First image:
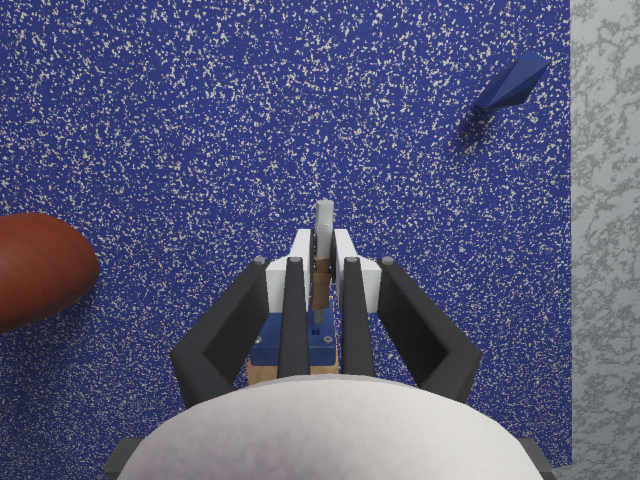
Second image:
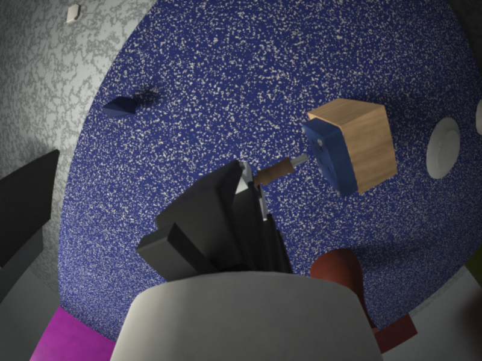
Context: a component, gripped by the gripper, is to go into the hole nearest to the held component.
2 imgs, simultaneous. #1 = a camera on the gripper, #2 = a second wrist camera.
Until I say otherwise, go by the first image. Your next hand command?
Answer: Swing the component's back end 2° left and 5° away from the camera, pivoting on its tip. Roll it 14° clockwise, as seen from its back end. Shift the component 2.0 mm left and 6.3 mm away from the camera. Then guide it straight in.
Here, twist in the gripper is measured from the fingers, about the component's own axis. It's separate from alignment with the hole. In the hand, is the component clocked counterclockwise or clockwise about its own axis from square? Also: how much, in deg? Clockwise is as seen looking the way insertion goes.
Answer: Unclear from this view: somewhere between 4° clockwise and 44° counterclockwise. A closer look or another angle would help.
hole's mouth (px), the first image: (315, 332)
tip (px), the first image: (318, 321)
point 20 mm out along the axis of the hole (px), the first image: (315, 308)
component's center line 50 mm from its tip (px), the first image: (322, 255)
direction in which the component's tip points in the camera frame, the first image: [-0.04, 0.89, 0.45]
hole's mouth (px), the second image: (321, 148)
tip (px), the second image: (306, 156)
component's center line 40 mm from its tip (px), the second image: (258, 179)
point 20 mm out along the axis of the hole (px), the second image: (298, 159)
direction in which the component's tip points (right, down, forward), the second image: [0.90, -0.43, -0.13]
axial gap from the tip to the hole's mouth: 14.1 mm
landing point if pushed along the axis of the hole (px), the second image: (323, 148)
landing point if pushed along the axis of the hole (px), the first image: (318, 338)
